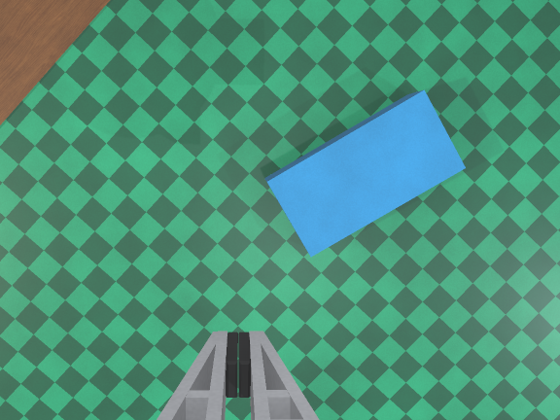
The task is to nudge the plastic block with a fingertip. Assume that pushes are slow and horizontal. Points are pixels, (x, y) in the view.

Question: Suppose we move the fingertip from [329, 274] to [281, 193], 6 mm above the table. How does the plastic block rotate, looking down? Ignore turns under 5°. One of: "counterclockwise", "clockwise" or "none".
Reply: clockwise
